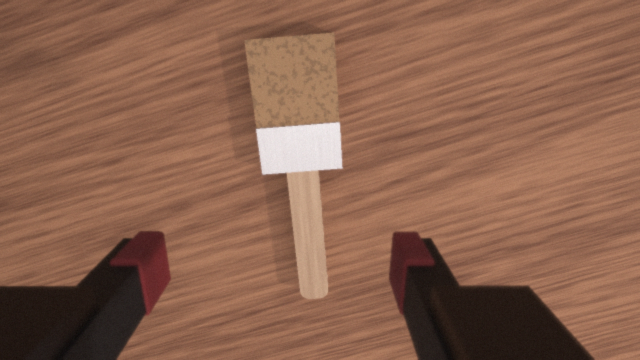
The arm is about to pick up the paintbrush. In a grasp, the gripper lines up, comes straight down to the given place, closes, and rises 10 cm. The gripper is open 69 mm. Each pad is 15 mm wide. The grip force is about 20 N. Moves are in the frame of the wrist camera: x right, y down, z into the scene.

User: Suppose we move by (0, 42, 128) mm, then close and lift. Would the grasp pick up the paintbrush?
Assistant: Yes

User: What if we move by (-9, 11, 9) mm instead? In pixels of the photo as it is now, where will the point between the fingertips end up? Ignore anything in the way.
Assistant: (255, 283)

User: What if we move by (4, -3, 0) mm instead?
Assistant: (292, 245)
